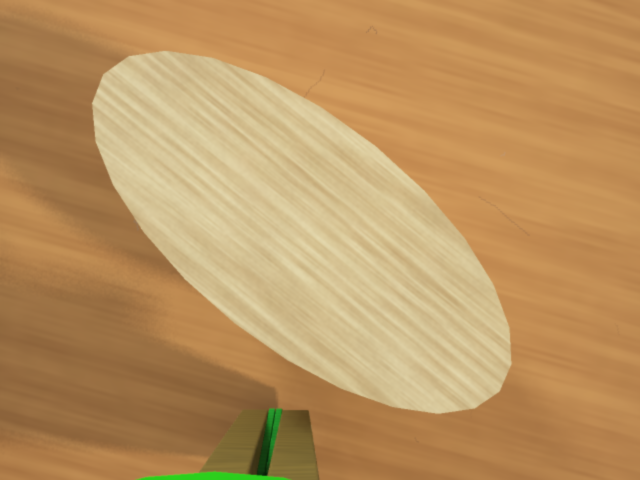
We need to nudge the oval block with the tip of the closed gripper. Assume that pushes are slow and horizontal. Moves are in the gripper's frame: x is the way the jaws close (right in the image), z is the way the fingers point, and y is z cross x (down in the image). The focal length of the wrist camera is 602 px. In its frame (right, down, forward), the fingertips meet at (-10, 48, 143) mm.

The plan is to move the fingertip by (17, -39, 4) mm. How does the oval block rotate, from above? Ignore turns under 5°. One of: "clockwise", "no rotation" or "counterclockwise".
counterclockwise

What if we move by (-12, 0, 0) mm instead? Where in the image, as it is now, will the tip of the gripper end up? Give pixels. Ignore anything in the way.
(223, 441)
